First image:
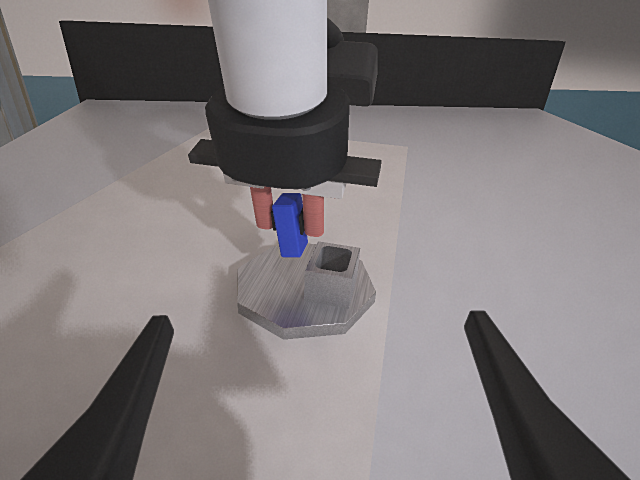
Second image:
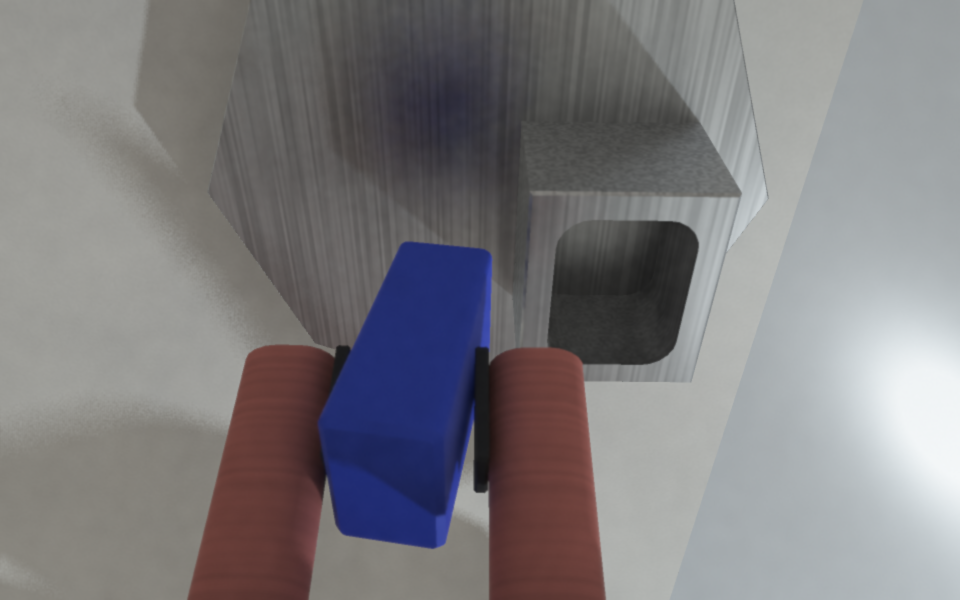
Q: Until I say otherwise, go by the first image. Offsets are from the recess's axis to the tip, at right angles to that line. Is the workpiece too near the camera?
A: No

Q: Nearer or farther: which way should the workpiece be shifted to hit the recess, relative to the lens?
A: Nearer

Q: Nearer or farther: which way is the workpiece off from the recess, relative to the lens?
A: Farther

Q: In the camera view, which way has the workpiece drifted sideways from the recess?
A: To the left

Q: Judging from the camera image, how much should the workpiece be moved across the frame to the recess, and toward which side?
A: 24 mm toward the right

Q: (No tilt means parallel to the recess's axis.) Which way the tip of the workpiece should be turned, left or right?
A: It should be turned to the left.

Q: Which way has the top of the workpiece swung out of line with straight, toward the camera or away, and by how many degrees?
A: Away from the camera, 3°
